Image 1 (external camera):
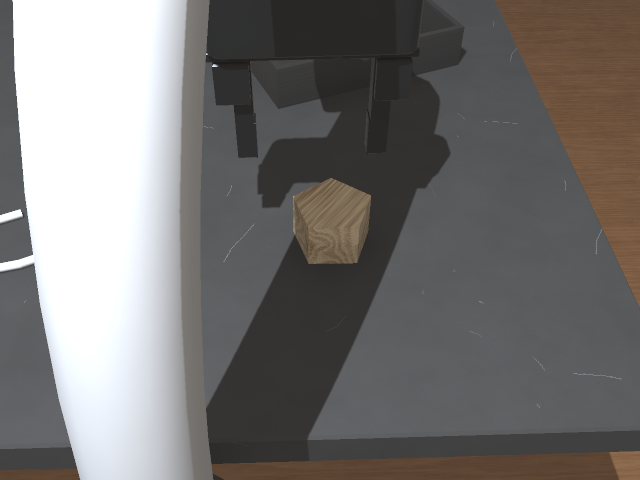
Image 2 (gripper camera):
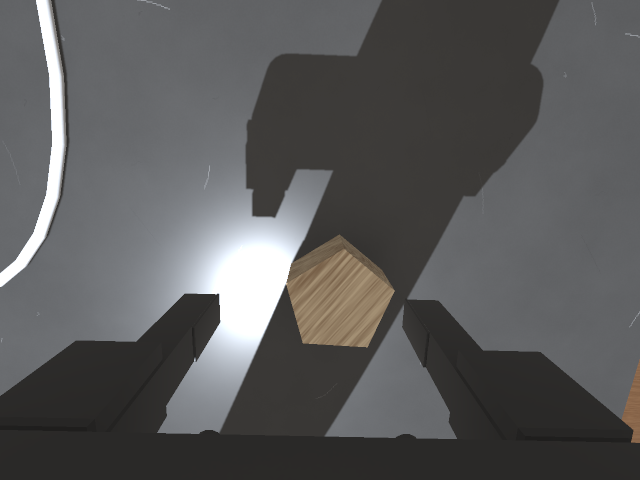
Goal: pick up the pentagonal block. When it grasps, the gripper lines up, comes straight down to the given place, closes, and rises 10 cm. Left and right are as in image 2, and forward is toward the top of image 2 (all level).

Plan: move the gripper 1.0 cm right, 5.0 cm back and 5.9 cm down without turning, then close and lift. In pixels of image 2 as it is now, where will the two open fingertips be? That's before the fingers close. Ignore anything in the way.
(268, 343) and (391, 346)

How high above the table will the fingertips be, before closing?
1.8 cm

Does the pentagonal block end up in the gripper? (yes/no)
no

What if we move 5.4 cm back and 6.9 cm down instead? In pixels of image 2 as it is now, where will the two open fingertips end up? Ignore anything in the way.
(255, 340) and (372, 343)

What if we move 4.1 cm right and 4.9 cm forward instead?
(318, 189) and (514, 196)
